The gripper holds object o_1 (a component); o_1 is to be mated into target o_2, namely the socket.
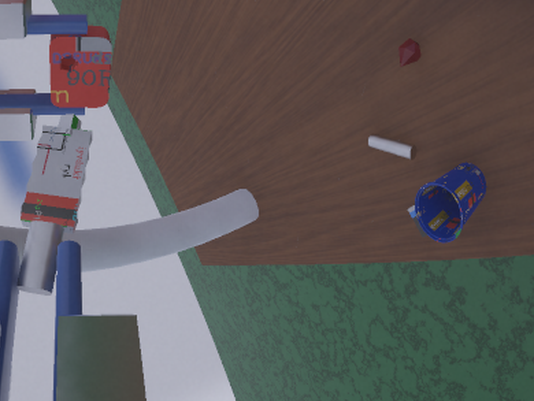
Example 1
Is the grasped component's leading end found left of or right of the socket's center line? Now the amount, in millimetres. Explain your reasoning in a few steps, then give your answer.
Tip at [70, 120], socket at [68, 63]
Gap along the axis ≈ 52.9 mm
Pushed straight in, it lands at [70, 56]
Its miss has a component of 2.4 px right
Scale that way ≈ 2.23 px/mm
Offset = 2.4 / 2.23 = 1.1 mm
So: right, 1.1 mm
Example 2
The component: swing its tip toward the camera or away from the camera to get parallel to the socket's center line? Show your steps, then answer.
If it were straight, the component would be seen about 33° from end-on
It's seen about 51° from end-on
Its back end leans 51 - 33 = 18° away from the camera, so its tip points toward the camera
So: away
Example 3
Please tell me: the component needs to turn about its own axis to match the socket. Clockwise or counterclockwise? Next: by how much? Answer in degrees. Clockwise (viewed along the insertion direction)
0 deg
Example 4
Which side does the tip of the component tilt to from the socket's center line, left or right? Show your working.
Tip at [70, 120]
50 mm back along its center line: [39, 261]
If it were straight, that would be at [69, 236]
The difference has a component of 31.3 px left
At about 3.88 px/mm, that's 31.3 / 3.88 = 8.1 mm
Its back end leans asin(8.1 / 50) = 9° that way, so its tip points right
So: right
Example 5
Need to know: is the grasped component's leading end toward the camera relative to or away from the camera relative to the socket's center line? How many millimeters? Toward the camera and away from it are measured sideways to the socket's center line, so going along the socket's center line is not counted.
toward, 3.7 mm
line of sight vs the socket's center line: 25 deg
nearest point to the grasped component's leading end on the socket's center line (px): [67, 129]
